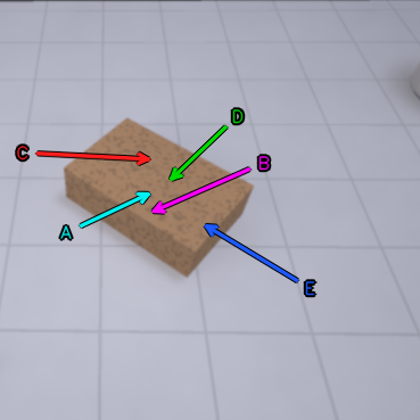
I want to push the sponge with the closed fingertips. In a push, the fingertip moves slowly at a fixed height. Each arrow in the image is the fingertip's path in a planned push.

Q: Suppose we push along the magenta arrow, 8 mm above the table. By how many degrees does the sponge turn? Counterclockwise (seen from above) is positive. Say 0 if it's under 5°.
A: -45
